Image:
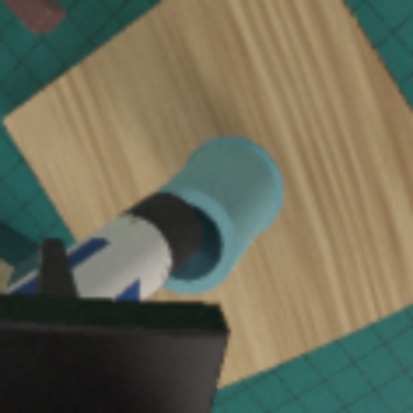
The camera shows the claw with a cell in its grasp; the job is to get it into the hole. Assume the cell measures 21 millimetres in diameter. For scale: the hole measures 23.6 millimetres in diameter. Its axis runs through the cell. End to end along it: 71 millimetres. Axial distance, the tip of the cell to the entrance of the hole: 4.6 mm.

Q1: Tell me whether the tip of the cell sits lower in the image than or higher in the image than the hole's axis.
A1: Higher
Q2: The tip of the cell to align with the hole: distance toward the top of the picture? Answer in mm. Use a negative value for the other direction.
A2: -6
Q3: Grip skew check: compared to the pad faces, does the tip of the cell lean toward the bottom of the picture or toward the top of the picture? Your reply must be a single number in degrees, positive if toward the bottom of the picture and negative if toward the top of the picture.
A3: -4
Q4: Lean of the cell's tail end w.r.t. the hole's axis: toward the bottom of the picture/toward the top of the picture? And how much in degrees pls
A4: 4° down
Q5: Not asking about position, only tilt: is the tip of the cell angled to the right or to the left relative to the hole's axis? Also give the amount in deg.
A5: 8° right
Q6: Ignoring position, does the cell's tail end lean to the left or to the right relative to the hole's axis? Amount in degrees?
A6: 8° left
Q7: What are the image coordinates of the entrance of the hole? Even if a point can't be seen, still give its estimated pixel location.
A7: (182, 242)
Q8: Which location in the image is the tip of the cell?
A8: (168, 227)
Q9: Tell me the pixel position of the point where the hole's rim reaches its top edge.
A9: (186, 202)
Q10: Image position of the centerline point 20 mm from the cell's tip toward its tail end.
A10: (130, 257)
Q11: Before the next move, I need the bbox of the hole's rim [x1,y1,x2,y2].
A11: [143, 202, 222, 281]
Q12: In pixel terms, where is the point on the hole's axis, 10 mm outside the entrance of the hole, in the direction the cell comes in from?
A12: (170, 255)
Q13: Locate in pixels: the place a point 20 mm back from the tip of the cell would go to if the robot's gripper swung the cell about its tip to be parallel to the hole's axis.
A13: (140, 254)
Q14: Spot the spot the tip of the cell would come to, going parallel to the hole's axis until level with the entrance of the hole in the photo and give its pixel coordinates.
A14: (174, 221)
